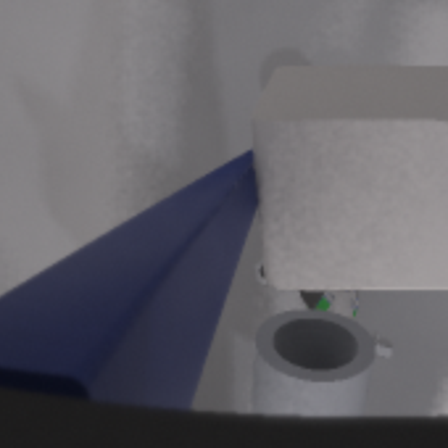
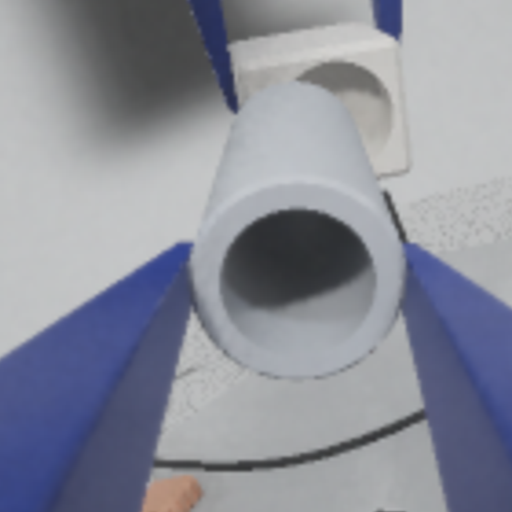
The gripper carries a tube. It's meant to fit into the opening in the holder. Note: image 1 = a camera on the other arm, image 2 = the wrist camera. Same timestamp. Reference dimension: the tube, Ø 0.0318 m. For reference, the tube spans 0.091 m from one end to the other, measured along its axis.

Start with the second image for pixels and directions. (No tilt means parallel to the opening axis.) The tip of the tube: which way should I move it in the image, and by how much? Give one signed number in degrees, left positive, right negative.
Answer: 8°
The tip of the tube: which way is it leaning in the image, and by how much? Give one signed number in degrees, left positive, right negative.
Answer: -8°
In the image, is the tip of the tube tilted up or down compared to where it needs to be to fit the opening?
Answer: down
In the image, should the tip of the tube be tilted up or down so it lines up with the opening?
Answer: up
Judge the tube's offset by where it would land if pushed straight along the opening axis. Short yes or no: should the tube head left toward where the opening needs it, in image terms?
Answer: No
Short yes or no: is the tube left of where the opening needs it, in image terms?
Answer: Yes
